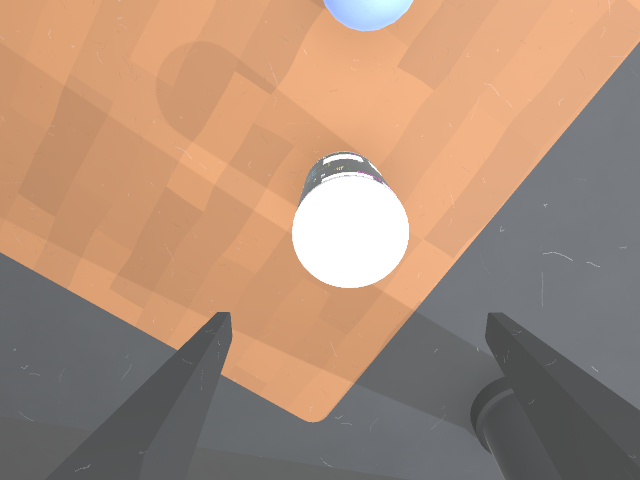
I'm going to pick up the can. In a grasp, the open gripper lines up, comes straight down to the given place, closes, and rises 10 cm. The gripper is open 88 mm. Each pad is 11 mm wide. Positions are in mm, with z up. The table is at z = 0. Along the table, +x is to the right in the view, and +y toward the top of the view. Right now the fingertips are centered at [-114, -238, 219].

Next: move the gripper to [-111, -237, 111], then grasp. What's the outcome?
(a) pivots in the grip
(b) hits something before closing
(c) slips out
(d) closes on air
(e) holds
e

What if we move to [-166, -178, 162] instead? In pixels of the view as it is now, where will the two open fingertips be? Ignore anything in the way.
[133, 133] and [336, 132]

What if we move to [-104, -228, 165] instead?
[277, 246] and [469, 246]

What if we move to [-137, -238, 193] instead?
[191, 291] and [407, 291]

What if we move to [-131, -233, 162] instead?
[221, 254] and [408, 253]

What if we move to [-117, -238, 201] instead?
[234, 301] and [462, 301]

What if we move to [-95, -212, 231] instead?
[281, 268] and [579, 267]

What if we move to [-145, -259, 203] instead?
[166, 350] and [386, 350]

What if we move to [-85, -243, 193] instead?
[316, 304] and [533, 304]
